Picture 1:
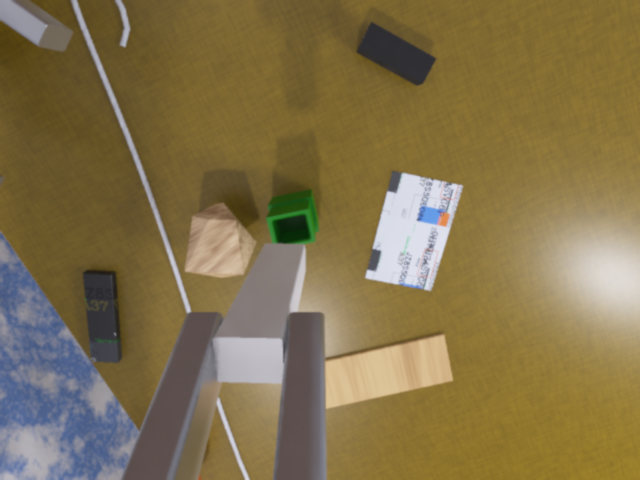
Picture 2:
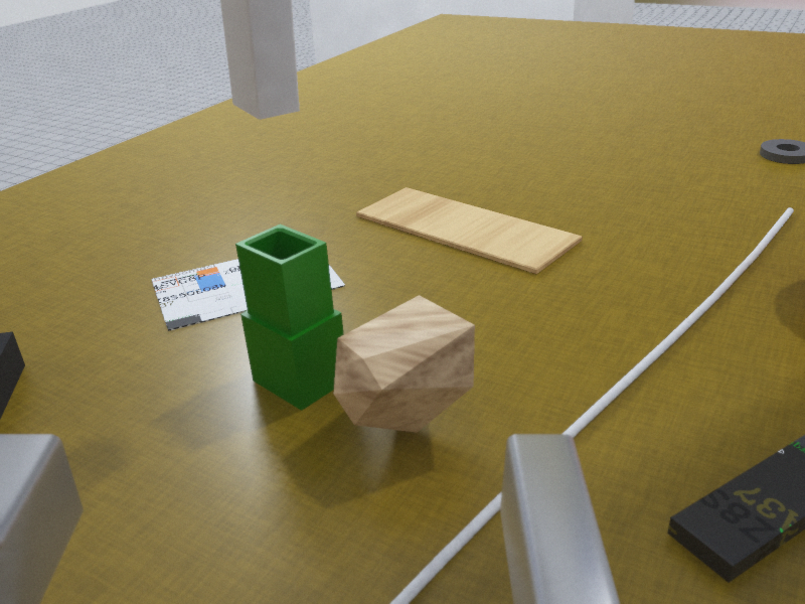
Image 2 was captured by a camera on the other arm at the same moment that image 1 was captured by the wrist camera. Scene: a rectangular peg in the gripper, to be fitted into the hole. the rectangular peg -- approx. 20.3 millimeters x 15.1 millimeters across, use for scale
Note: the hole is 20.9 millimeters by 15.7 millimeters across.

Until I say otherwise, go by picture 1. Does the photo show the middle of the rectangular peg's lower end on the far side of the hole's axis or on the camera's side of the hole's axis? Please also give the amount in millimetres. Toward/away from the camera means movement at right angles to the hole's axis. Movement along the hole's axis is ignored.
1.6 mm to the far side
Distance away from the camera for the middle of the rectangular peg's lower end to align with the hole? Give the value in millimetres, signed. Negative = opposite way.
-1.6
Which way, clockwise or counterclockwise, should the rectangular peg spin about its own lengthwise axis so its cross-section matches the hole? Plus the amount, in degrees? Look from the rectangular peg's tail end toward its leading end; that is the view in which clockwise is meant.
12° counterclockwise
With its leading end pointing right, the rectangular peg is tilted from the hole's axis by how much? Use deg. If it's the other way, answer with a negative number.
3
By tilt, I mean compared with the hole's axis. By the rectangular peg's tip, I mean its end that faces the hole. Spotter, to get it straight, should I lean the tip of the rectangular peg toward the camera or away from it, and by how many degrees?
Away from the camera, 2°
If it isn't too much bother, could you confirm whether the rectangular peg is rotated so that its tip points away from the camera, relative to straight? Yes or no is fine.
No
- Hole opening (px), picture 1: (291, 229)
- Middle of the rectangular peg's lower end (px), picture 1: (284, 258)
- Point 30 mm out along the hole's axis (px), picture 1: (288, 243)
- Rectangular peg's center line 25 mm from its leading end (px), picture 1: (278, 277)
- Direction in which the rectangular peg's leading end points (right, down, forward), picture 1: [0.04, -0.30, 0.95]
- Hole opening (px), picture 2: (280, 243)
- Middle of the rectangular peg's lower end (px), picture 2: (265, 107)
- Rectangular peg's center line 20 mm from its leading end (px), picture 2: (259, 45)
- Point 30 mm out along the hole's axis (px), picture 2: (269, 164)
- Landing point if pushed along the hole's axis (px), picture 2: (284, 242)
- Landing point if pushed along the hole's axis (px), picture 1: (290, 232)
